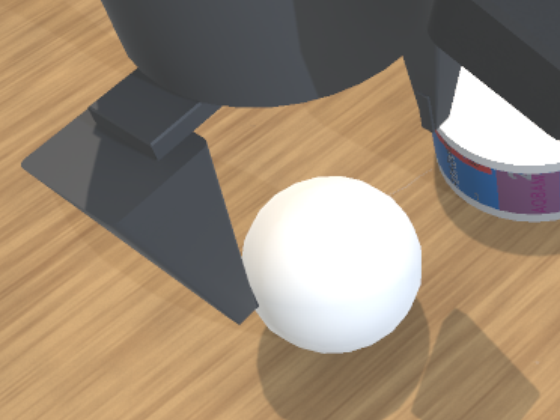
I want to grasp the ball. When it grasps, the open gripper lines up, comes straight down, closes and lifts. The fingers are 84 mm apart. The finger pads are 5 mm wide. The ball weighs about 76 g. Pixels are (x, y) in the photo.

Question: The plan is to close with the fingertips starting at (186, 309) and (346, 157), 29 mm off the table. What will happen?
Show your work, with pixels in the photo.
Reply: Way in: clear.
The fingers overlap it by 14 mm from their tips.
They only catch its edge, so the first finger pushes it aside.
Answer: A finger catches its edge, and pushes it aside.
